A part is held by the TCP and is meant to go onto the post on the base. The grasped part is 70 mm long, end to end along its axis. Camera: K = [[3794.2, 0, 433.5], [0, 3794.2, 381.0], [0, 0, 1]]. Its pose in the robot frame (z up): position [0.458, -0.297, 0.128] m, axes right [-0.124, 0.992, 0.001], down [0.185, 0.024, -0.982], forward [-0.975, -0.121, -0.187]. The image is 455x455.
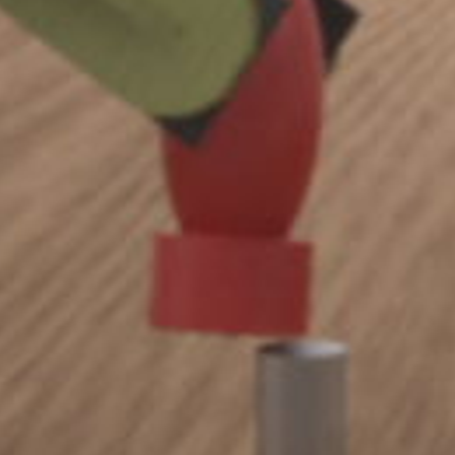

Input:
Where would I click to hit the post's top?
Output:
(300, 348)

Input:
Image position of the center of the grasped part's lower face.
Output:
(227, 332)

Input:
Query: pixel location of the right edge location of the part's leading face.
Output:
(309, 337)

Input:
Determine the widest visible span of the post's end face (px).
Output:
91

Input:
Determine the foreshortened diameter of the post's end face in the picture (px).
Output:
16

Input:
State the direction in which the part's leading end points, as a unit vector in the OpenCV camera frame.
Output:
[-0.06, 1.00, 0.05]

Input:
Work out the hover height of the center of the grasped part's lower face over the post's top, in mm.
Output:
1.5

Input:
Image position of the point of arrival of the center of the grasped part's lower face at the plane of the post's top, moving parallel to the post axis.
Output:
(228, 345)

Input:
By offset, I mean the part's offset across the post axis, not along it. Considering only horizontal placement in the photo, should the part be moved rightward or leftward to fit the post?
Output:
It should be moved rightward.

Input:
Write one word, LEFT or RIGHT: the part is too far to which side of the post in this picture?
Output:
LEFT

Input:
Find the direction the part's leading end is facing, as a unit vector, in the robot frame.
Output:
[0.15, -0.05, -0.99]

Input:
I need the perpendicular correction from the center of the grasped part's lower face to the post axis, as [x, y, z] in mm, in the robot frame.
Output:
[0.8, 8.5, 0.0]

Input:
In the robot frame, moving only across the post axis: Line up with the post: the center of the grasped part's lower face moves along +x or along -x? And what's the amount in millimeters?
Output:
0.8 mm +x

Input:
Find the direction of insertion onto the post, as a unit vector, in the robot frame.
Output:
[0.00, 0.00, -1.00]

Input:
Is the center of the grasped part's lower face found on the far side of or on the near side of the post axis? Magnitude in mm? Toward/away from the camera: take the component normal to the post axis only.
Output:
Hard to tell from this view: probably between 2.0 mm to the near side and 8.0 mm to the far side. A closer look or another angle would help.

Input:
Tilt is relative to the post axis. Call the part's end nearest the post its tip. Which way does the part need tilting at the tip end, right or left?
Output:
Right

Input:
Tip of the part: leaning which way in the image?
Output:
Left

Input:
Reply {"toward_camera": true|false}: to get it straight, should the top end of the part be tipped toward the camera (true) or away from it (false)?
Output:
{"toward_camera": true}

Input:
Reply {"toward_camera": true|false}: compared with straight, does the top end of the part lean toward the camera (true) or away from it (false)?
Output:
{"toward_camera": false}

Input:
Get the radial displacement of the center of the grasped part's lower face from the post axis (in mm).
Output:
8.5
